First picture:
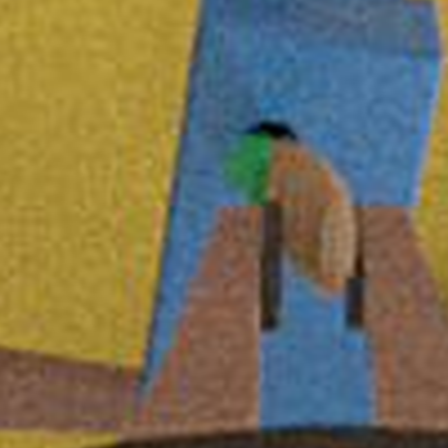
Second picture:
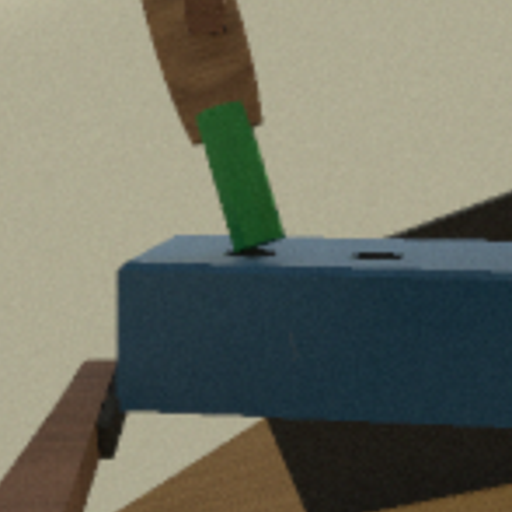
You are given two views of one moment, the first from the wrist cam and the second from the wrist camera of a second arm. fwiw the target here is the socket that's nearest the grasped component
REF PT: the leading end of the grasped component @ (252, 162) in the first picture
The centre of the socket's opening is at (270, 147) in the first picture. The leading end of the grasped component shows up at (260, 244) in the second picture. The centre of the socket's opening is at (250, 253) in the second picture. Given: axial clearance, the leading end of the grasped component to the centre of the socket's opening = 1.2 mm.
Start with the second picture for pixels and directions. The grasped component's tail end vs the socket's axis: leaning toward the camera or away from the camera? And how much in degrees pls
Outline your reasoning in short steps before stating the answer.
If it were straight, the grasped component would be seen about 82° from end-on
It's seen about 95° from end-on
Its tail end leans 95 - 82 = 13° away from the camera, so its tip points toward the camera
Answer: Away, 13°
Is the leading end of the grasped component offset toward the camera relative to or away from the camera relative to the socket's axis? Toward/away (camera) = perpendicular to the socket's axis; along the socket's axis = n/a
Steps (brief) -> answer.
The second picture: tip at (260, 244), socket at (250, 253)
The first picture: tip at (252, 162), socket at (270, 147)
Let g be the gap along the axis, d the offset away from the second picture's camera, and s the offset to the right in the second picture
s ≈ 1.1 mm
In the second picture it looks 0.9 mm out along the axis: 0.99 g + 0.14 d = 0.9
In the first picture it looks -1.8 mm across the axis (right is positive): 1.0 d + 0.07 s = -1.8
Solving: g = 1.2 mm, d = -1.9 mm
Answer: Toward
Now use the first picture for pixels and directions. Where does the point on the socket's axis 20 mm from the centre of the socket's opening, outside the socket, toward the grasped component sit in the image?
(266, 243)
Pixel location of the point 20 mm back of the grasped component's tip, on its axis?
(290, 198)
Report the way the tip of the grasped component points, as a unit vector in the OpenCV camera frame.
[-0.18, 0.01, 0.98]
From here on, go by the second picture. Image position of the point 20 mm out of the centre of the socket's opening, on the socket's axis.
(250, 75)
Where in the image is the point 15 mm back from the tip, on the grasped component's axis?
(222, 117)
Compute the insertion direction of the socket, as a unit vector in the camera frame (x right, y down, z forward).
[0.00, 1.00, 0.01]
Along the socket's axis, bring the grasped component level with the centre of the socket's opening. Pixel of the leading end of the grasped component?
(260, 255)
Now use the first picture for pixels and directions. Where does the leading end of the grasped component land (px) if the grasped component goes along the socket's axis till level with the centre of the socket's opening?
(252, 157)
